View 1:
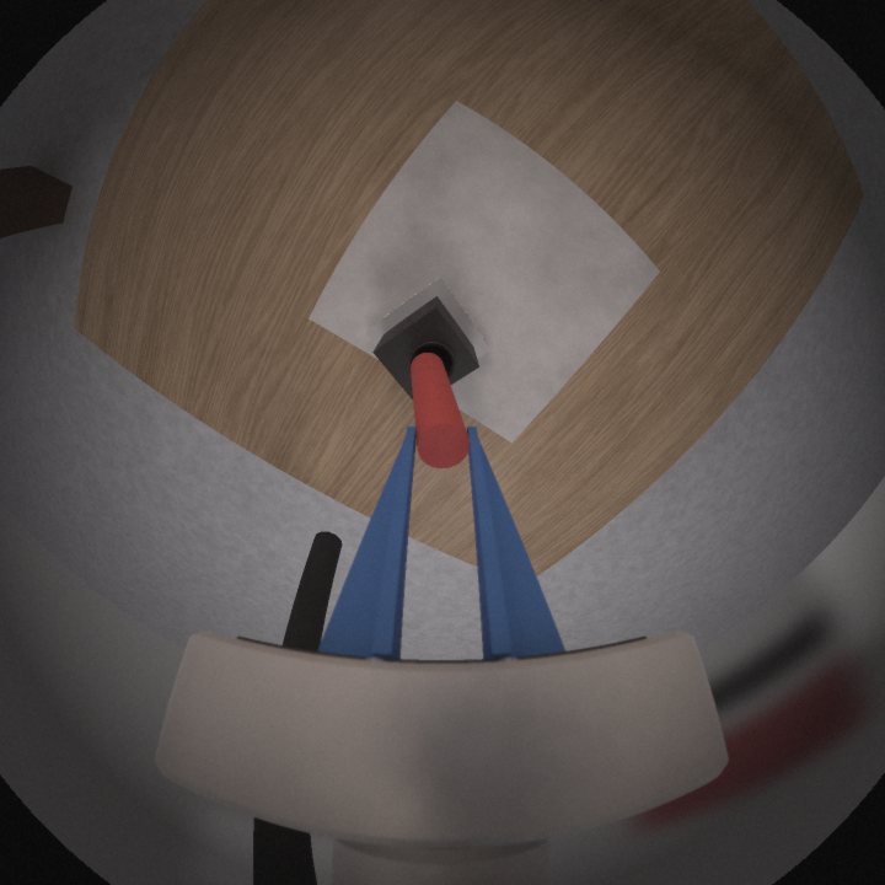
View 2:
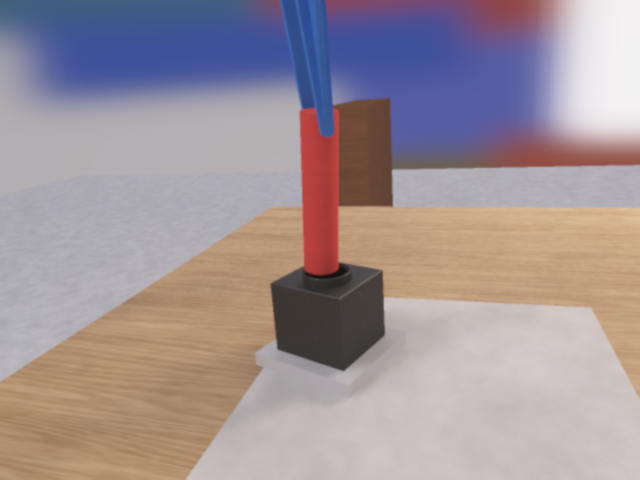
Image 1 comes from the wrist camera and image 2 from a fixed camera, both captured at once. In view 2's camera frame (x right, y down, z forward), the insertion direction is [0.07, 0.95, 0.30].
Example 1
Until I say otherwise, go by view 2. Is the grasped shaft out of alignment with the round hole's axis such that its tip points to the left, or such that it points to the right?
Left
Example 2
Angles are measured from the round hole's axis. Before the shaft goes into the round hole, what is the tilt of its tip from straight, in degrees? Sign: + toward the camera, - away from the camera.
-5.5°
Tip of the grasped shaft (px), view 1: (427, 368)
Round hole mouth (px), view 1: (432, 364)
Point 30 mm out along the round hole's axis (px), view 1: (431, 378)
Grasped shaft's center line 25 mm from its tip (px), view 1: (429, 379)
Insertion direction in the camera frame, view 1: [0.00, -0.54, 0.84]
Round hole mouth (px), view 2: (326, 270)
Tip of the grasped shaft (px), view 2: (321, 267)
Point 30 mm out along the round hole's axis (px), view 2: (323, 233)
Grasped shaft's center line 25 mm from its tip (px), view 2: (320, 237)
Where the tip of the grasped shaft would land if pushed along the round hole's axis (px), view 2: (321, 269)
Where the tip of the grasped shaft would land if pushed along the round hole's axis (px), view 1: (427, 367)
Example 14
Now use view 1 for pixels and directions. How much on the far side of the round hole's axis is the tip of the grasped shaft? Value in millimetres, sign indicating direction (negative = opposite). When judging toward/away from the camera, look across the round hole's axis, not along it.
+3.1
